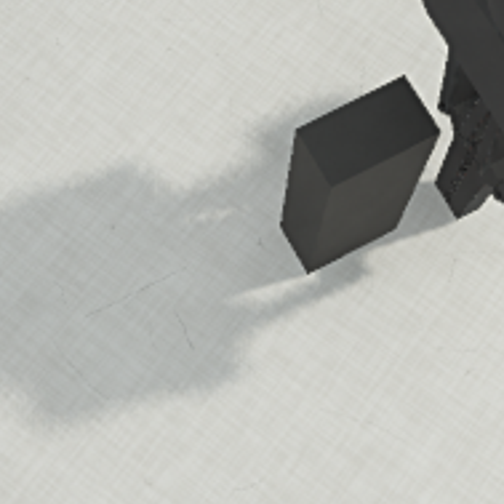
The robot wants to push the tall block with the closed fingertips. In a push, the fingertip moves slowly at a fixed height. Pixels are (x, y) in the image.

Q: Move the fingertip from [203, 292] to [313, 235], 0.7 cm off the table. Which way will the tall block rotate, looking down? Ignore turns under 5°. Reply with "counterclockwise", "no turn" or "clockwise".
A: no turn
